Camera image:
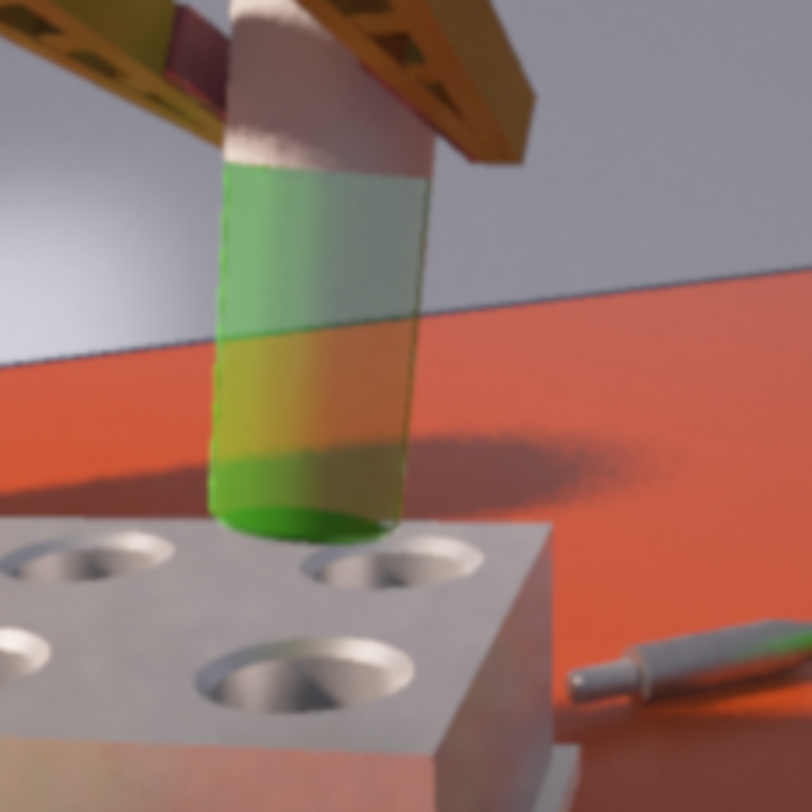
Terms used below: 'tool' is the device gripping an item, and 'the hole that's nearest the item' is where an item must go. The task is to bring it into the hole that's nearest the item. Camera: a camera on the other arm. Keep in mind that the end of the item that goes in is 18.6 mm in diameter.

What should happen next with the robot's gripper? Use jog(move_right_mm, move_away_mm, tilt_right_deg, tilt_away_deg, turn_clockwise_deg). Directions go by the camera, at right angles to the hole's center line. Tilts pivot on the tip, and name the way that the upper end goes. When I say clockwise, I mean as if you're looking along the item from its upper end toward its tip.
jog(-1.2, 0.5, -8, -2, 0)
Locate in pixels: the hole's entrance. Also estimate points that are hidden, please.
[303, 673]
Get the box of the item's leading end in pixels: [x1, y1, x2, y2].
[219, 506, 389, 545]
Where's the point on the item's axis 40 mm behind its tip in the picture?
[336, 68]
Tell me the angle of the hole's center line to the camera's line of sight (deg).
70.5 degrees
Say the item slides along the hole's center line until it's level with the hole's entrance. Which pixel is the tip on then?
[315, 674]
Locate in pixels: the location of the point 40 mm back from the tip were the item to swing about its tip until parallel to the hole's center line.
[272, 67]
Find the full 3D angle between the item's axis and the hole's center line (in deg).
8.3 degrees
